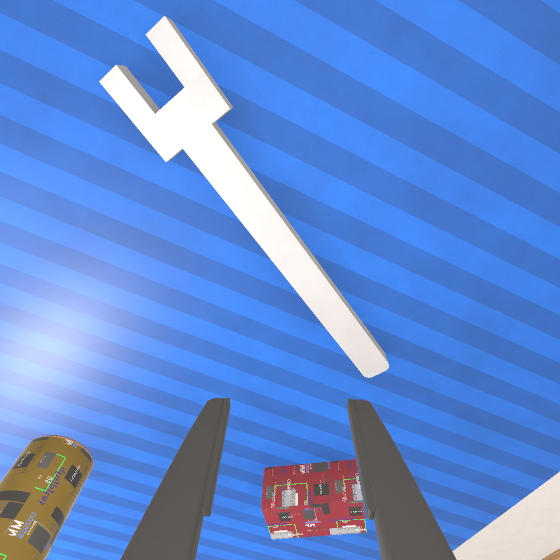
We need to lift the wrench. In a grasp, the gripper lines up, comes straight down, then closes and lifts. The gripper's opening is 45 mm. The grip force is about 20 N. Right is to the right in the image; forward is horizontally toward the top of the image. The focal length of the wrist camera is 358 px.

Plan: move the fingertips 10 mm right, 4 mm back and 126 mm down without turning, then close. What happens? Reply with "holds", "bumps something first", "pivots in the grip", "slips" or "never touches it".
pivots in the grip

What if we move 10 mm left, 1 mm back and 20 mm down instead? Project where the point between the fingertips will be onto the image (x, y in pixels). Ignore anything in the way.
[265, 367]

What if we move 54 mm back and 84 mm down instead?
[287, 364]

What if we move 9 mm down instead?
[288, 385]

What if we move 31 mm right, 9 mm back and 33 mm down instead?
[352, 363]

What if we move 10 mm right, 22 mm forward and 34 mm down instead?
[312, 306]

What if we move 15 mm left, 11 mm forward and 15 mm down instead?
[251, 354]

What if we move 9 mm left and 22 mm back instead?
[266, 440]
